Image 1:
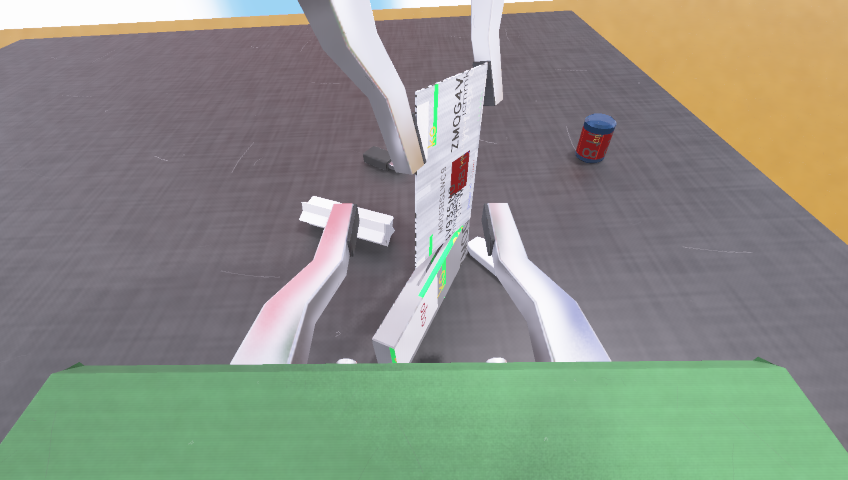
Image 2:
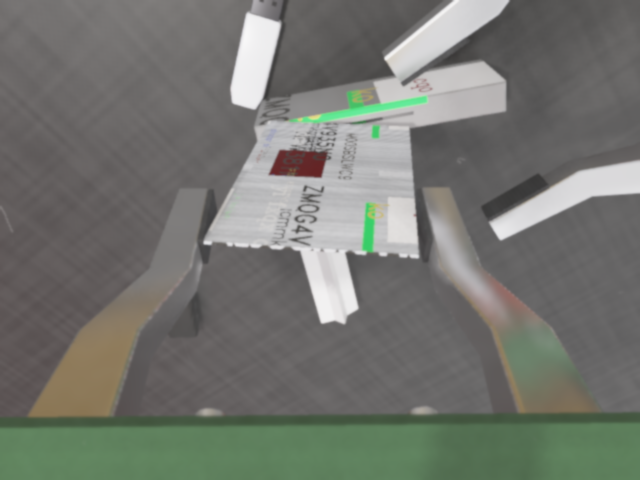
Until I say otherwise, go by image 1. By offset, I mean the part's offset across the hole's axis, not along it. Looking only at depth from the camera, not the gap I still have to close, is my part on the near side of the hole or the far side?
It's on the far side.

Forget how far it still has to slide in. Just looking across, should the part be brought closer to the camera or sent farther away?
closer

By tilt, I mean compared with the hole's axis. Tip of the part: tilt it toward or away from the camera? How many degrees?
Away, 6.7°

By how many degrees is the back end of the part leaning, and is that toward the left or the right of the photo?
2.8°, toward the right.

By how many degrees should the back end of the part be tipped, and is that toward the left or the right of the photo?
2.8°, toward the left.

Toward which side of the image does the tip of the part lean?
Left

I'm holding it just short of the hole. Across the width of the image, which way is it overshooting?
To the right.

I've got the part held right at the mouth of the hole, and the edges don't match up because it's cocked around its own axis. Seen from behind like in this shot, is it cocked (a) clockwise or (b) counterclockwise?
a

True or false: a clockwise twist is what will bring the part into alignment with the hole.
False

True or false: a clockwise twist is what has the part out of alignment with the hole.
True
